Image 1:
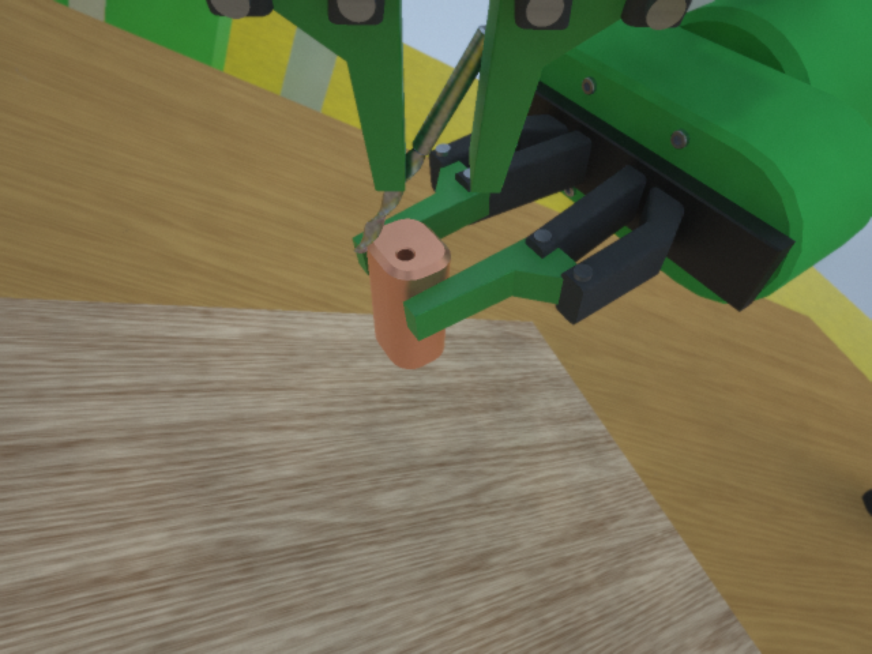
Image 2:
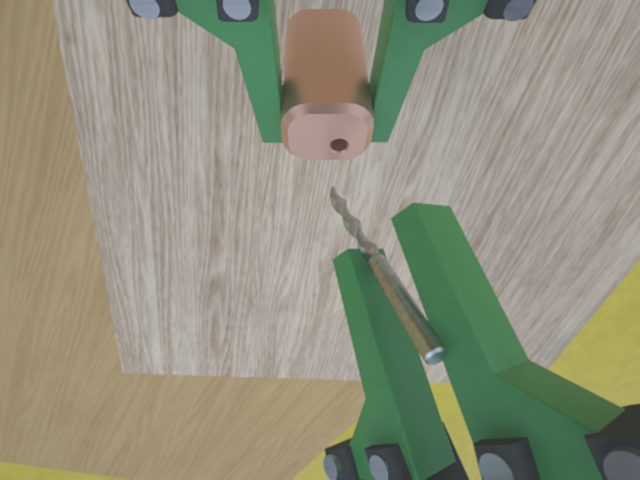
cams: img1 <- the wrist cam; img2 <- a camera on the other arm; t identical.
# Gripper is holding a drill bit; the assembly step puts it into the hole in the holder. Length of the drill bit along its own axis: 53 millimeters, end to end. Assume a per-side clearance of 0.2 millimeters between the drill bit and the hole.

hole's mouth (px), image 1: (405, 253)
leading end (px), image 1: (360, 250)
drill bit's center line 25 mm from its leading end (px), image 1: (409, 167)
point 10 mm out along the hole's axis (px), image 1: (404, 221)
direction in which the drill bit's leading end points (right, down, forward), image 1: [-0.49, 0.56, 0.67]
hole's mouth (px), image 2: (339, 146)
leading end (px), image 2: (332, 192)
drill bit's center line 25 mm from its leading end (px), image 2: (367, 248)
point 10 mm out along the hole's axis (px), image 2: (340, 178)
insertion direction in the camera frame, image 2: [-0.02, -0.86, 0.50]
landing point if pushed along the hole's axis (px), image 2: (332, 176)
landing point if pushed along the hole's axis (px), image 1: (362, 267)
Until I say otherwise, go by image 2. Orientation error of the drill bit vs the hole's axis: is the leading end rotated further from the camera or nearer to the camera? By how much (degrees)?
23° further
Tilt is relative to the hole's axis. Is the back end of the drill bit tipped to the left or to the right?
right
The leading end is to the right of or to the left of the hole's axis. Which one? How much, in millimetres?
2.1 mm left
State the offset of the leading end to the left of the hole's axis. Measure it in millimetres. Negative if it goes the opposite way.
2.1
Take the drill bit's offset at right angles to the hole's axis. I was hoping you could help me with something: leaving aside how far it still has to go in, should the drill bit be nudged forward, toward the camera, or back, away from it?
forward
